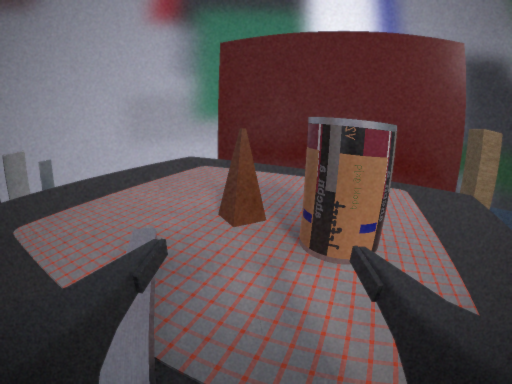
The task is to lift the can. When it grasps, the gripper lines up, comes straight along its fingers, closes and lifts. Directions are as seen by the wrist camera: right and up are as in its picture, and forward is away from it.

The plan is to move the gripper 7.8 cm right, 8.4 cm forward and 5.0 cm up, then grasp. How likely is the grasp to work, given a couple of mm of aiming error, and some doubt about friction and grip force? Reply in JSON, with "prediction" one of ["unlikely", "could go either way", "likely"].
{"prediction": "could go either way"}

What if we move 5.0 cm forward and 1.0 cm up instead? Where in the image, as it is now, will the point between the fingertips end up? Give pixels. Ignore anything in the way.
[257, 214]

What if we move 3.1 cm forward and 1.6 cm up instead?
[258, 207]

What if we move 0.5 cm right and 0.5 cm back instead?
[272, 255]

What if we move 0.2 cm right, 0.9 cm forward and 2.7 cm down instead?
[263, 304]
